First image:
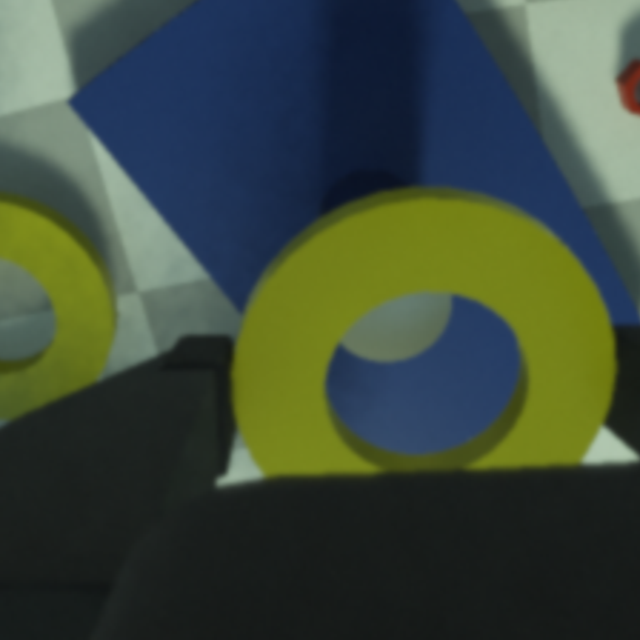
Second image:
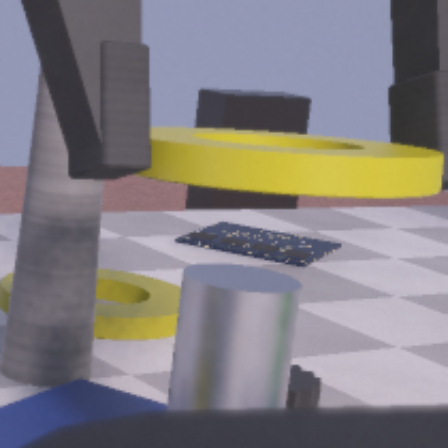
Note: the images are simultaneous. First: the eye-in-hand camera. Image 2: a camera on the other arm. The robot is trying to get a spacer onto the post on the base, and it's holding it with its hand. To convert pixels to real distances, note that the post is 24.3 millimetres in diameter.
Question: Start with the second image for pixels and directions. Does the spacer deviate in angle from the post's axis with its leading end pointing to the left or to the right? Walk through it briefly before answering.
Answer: Leading end at (275, 177)
10 mm back along its center line: (279, 128)
If it were straight, that would be at (281, 128)
The difference has a component of 2.5 px to the left
At about 5.02 px/mm, that's 2.5 / 5.02 = 0.5 mm
Its rear end leans asin(0.5 / 10) = 3° that way, so its leading end points to the right
=> Right
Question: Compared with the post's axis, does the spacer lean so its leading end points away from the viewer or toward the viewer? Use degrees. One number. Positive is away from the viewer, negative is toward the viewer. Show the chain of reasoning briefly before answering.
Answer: If it were straight, the spacer would be seen about 82° from end-on
It's seen about 85° from end-on
Its rear end leans 85 - 82 = 3° away from the viewer, so its leading end points toward the viewer
=> -3
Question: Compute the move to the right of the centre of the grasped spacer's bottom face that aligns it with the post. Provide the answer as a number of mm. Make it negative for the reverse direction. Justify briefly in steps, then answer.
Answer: Leading end at (275, 177), post at (242, 277)
Gap along the axis ≈ 21.0 mm
Pushed straight on, it lands at (262, 279)
Its miss has a component of 20.1 px to the right
Scale that way ≈ 4.93 px/mm
Offset = 20.1 / 4.93 = 4.1 mm
=> -4.1
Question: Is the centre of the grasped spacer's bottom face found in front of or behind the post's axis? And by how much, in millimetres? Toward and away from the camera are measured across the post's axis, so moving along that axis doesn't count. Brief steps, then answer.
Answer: The second image: leading end at (275, 177), post at (242, 277)
The first image: leading end at (422, 369), post at (389, 307)
Let g be the gap along the axis, d the offset away from the second image's camera, and s the offset to the right in the second image
s ≈ 4.1 mm
In the second image it looks 20.7 mm out along the axis: 0.98 g + 0.22 d = 20.7
In the first image it looks 11.7 mm out along the axis: 0.46 g - 0.65 d + 0.6 s = 11.7
Solving: g = 21.0 mm, d = 0.6 mm
=> 0.6 mm behind
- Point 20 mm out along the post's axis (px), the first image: (400, 359)
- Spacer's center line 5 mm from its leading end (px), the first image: (426, 382)
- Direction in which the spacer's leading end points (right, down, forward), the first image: [0.02, -0.42, 0.91]
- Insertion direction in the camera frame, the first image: [0.01, -0.49, 0.87]
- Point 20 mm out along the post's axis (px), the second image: (254, 181)
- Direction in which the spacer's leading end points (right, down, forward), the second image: [-0.07, 0.99, 0.12]
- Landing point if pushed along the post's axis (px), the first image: (408, 313)
